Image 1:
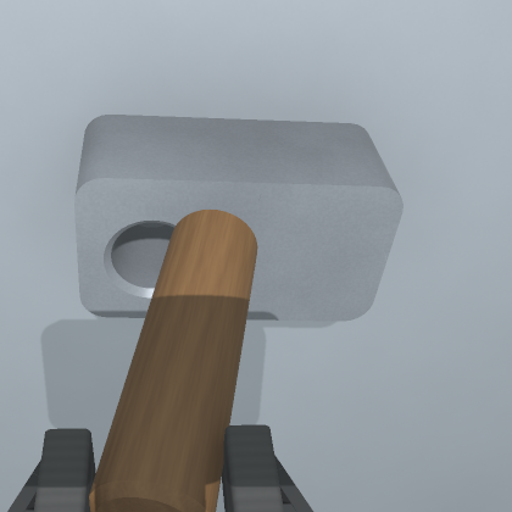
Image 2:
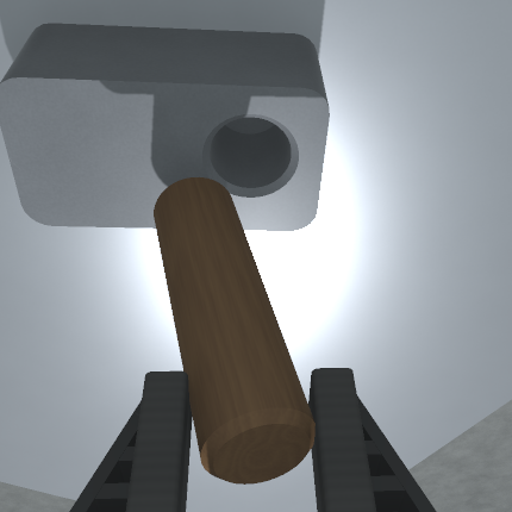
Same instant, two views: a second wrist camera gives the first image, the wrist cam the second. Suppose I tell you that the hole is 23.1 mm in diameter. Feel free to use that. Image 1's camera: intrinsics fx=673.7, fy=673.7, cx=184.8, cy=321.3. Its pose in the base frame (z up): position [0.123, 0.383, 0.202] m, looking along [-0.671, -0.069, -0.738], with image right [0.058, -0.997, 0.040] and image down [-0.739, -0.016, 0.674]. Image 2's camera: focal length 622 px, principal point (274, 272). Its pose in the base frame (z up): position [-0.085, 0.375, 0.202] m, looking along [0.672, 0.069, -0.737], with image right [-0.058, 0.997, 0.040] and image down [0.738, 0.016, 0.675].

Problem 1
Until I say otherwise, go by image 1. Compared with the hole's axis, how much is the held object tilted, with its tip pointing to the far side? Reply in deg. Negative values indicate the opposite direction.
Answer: -1
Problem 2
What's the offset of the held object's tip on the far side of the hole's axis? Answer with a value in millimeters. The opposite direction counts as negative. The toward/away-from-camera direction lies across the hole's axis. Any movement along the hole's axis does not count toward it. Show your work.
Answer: Image 1: tip at (215, 241), hole at (152, 261)
Image 2: tip at (193, 207), hole at (250, 158)
Let g be the gap along the axis, d the offset away from image 1's camera, and s the offset to the right in image 1
s ≈ 17.3 mm
In image 1 it looks -5.1 mm out along the axis: 0.6 g + 0.79 d - 0.06 s = -5.1
In image 2 it looks 13.7 mm out along the axis: 0.53 g - 0.85 d + 0.05 s = 13.7
Solving: g = 7.2 mm, d = -10.6 mm
Final answer: -10.6
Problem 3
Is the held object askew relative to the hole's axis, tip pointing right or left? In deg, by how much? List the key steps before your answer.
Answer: Tip at (215, 241)
50 mm back along its center line: (180, 385)
If it were straight, that would be at (232, 383)
The difference has a component of 51.6 px left
At about 4.82 px/mm, that's 51.6 / 4.82 = 10.7 mm
Its rear end leans asin(10.7 / 50) = 12° that way, so its tip points right
Final answer: Right, 12°
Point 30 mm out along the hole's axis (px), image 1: (152, 334)
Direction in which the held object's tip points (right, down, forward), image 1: [0.17, -0.68, 0.71]
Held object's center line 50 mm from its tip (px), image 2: (227, 331)
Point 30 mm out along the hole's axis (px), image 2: (252, 223)
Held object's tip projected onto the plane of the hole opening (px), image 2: (194, 193)
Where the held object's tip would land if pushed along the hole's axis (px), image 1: (213, 225)
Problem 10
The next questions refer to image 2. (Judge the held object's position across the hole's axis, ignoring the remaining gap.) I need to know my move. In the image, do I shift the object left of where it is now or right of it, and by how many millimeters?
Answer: Right of it, 15.6 mm
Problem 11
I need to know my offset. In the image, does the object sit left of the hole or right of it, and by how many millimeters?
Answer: Left of it, 15.6 mm
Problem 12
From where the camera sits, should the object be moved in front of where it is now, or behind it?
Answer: in front
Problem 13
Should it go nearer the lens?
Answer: Yes
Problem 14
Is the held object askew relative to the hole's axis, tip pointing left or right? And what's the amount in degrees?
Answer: Left, 12°
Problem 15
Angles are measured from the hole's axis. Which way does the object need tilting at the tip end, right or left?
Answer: Right
